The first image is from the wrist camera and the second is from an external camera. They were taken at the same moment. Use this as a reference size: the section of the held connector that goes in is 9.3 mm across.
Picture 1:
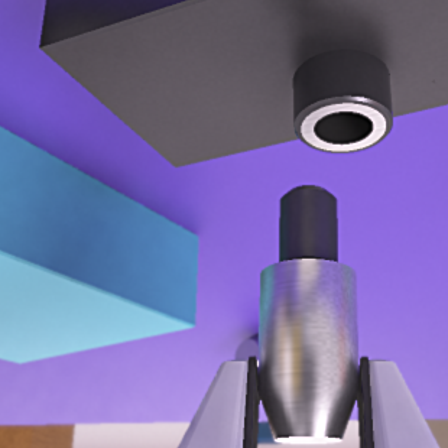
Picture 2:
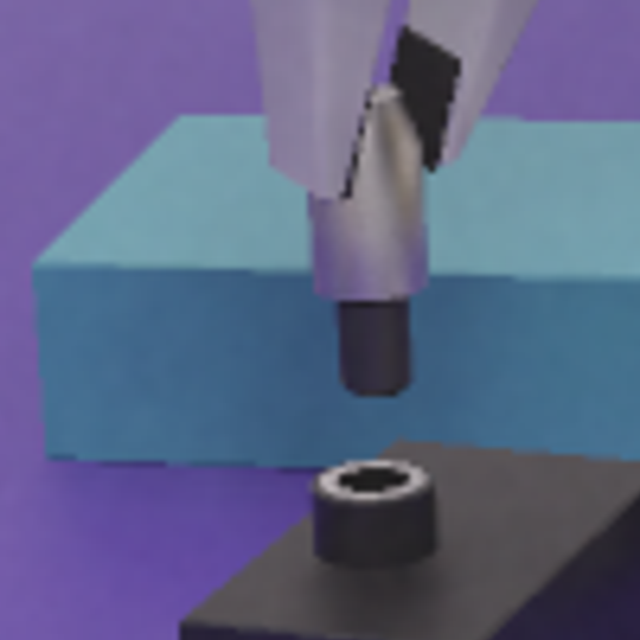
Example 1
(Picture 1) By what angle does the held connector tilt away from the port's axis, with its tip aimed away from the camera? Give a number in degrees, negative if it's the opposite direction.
-2

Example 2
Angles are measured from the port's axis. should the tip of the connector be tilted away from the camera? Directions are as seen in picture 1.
yes

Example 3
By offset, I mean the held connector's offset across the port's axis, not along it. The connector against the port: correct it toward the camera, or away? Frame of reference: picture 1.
toward the camera

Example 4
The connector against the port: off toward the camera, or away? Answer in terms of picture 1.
away
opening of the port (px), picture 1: (343, 128)
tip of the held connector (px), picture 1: (308, 194)
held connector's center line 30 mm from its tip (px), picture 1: (308, 378)
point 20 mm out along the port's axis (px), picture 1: (349, 241)
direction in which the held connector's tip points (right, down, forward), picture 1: [0.00, -0.94, 0.33]
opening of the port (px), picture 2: (372, 480)
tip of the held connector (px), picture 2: (377, 391)
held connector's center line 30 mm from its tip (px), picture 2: (364, 163)
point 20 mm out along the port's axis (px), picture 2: (365, 330)
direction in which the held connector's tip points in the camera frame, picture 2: [0.07, 0.95, 0.29]
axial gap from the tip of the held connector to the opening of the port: 10 mm
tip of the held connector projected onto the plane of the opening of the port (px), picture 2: (381, 461)
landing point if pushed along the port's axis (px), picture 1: (307, 142)

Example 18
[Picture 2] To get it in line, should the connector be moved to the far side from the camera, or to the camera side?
To the camera side, 7 mm.

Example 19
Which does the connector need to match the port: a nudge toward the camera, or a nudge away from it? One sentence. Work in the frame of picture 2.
It needs a nudge toward the camera.
